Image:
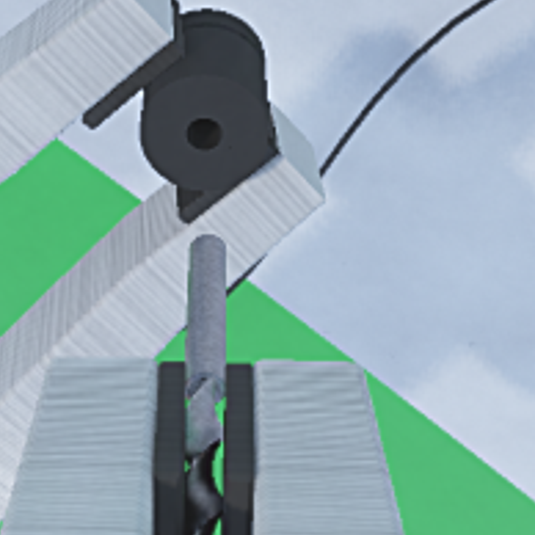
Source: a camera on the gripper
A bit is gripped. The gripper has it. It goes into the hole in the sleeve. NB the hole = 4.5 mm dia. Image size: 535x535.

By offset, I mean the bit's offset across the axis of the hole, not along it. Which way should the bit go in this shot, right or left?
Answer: It should go left.
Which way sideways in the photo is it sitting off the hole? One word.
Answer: right
